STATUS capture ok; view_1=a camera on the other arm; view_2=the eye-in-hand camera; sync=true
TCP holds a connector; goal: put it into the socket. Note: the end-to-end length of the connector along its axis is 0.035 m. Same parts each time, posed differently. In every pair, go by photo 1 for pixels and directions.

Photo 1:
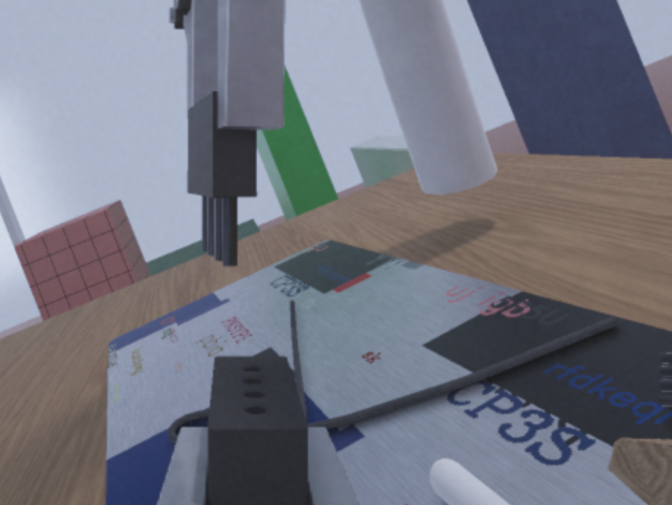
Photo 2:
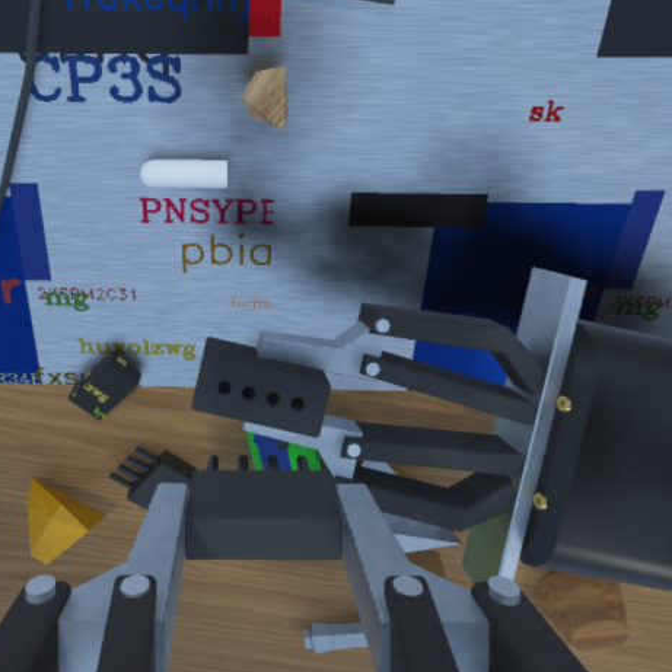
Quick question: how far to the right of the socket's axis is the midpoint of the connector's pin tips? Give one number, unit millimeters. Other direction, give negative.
-7.8

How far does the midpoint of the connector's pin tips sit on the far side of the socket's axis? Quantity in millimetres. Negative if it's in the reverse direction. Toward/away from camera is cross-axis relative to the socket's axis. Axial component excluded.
0.2

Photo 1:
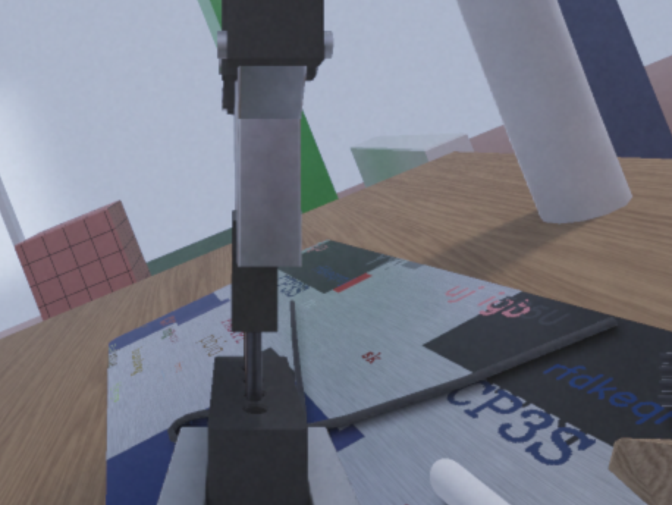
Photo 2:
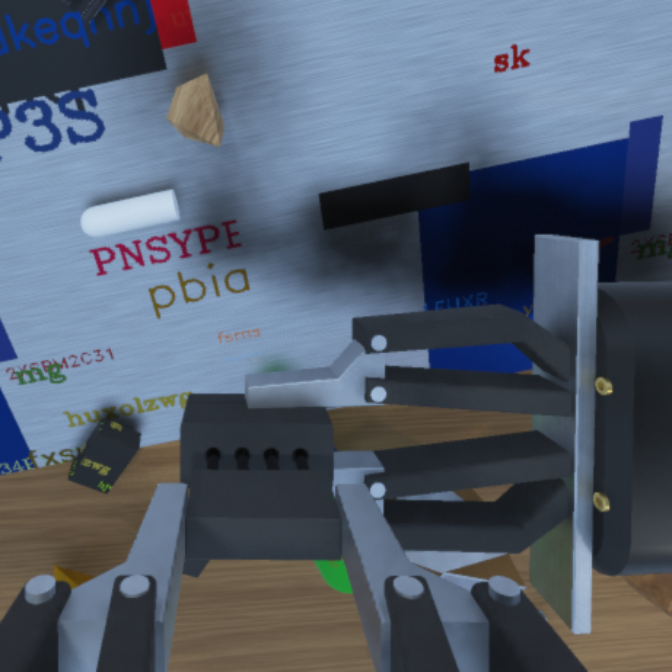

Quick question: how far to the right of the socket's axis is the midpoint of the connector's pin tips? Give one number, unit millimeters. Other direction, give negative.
-0.4

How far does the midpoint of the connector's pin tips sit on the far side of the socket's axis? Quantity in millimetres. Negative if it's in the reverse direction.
-0.1

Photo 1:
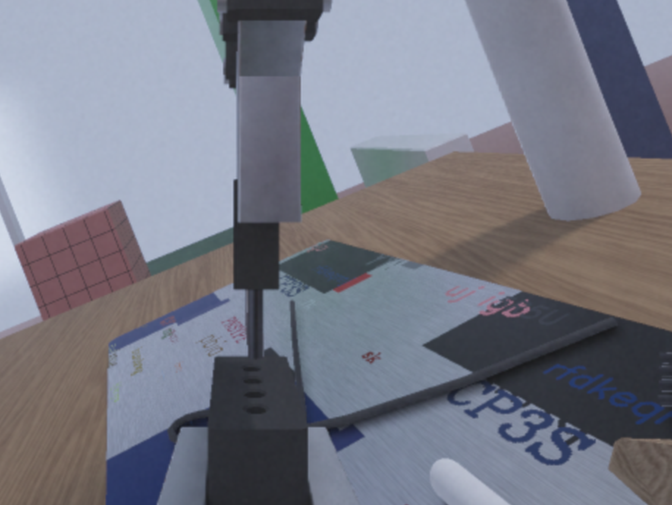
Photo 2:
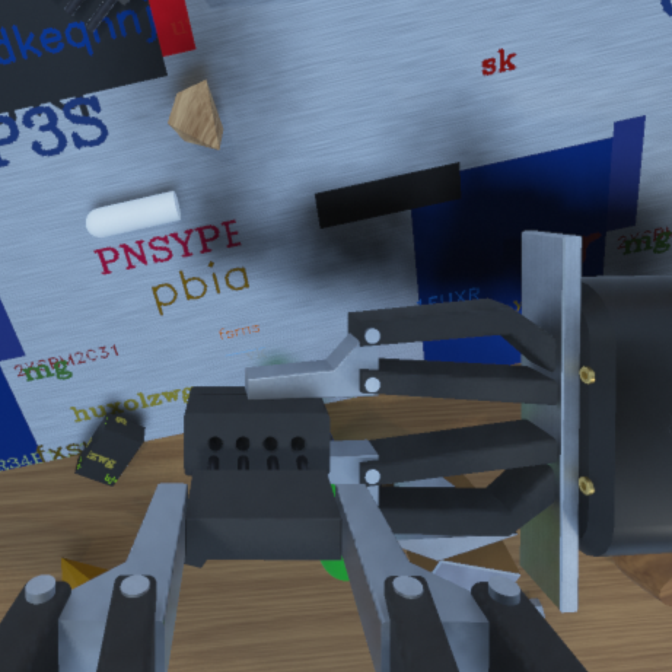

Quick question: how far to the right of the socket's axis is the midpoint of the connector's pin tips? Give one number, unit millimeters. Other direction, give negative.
0.0

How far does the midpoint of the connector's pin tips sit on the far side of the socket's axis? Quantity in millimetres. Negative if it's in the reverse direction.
0.0

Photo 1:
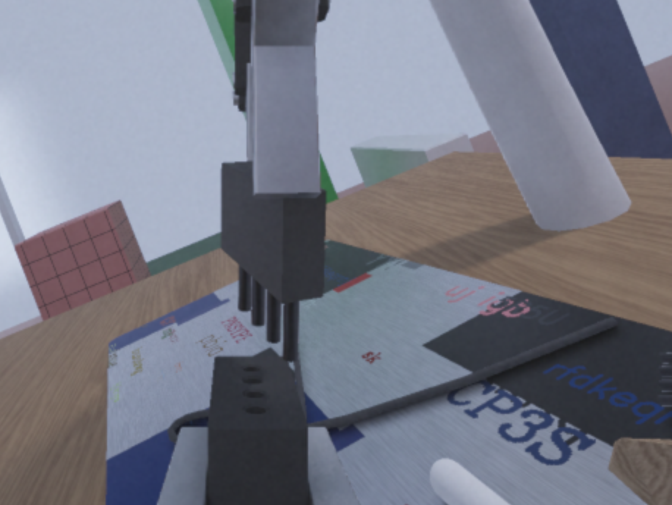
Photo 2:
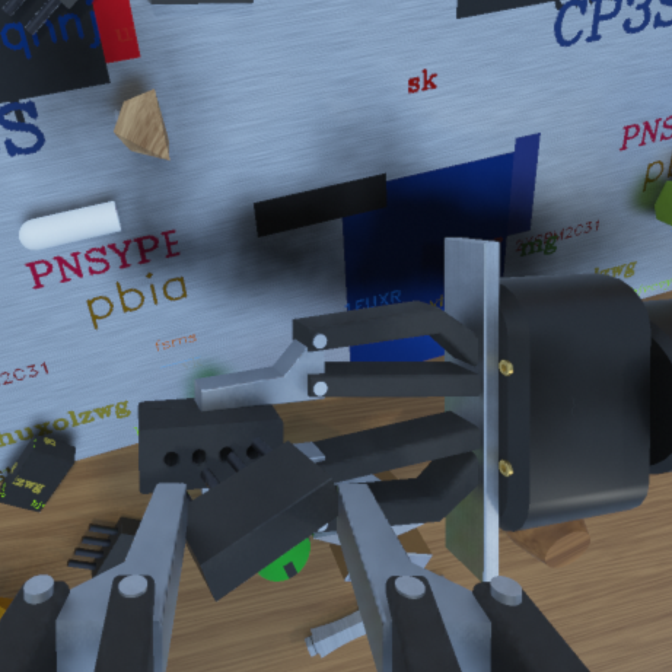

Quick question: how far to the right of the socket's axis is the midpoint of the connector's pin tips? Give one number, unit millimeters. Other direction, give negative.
2.6

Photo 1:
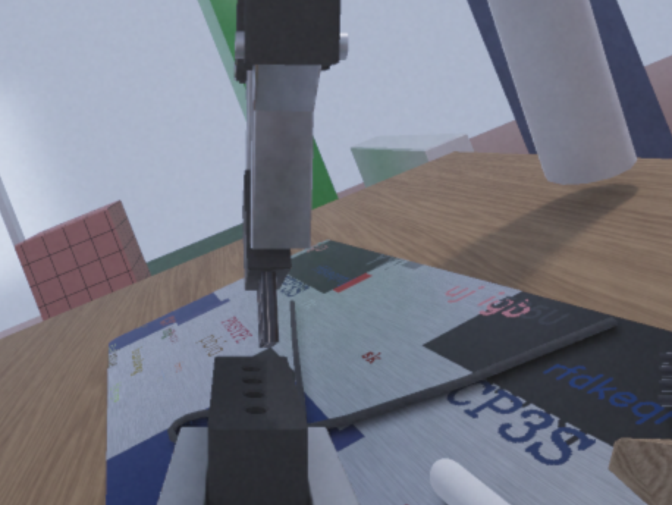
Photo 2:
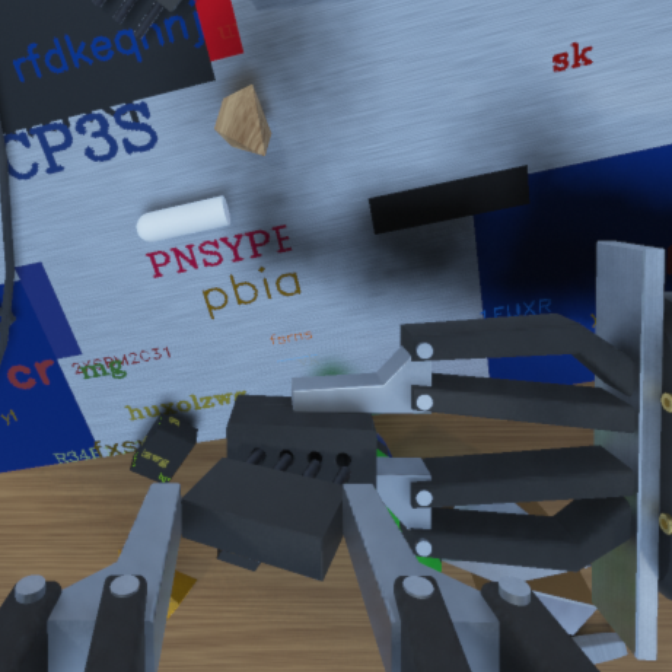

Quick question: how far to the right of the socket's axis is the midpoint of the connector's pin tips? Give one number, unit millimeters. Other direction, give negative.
3.2

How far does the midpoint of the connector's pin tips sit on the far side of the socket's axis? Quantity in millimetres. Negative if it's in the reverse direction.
-0.2

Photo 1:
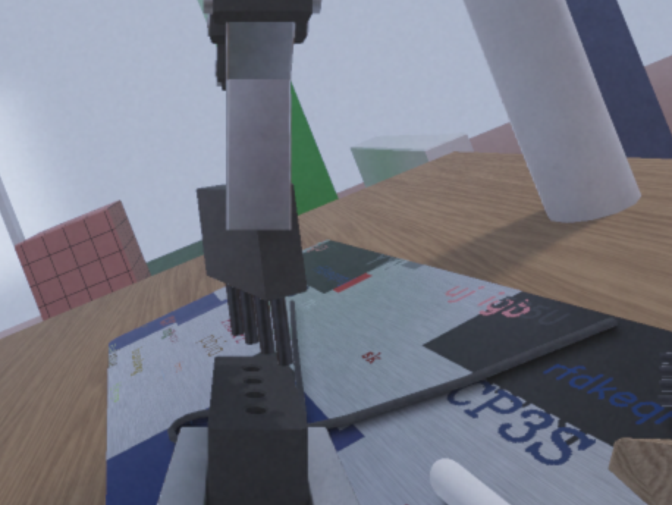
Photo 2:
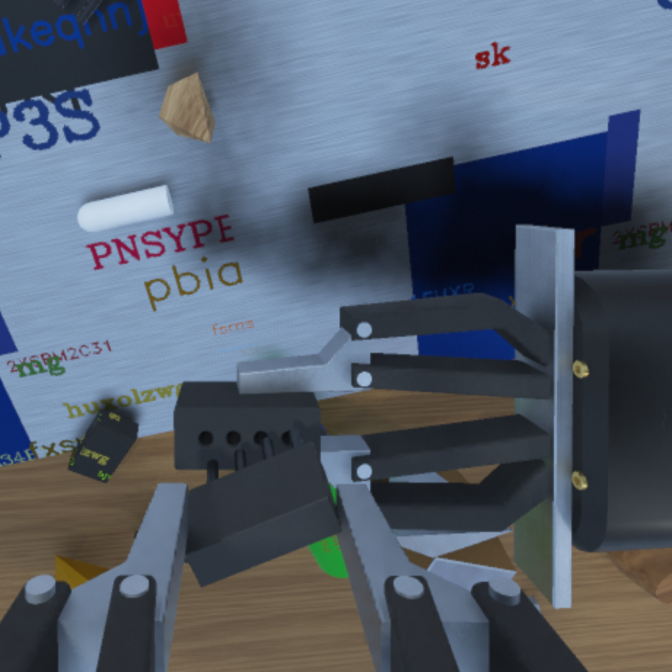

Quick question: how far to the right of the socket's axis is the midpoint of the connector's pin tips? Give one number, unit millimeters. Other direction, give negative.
1.4

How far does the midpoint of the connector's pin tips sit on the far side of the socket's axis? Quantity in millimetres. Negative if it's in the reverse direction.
-1.5
